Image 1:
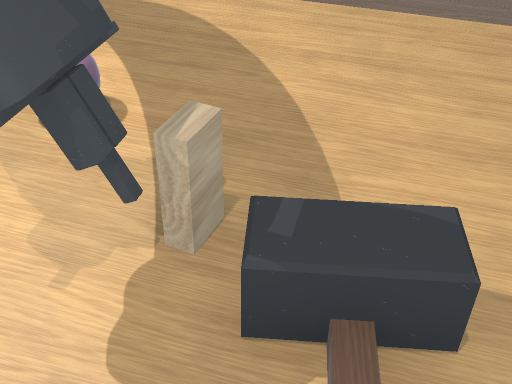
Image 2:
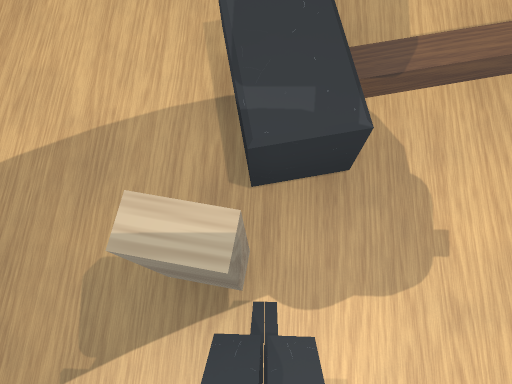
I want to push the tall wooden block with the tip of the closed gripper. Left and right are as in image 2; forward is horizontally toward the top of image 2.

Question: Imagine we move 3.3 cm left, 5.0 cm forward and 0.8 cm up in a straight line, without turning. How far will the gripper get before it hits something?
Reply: About 1.2 cm
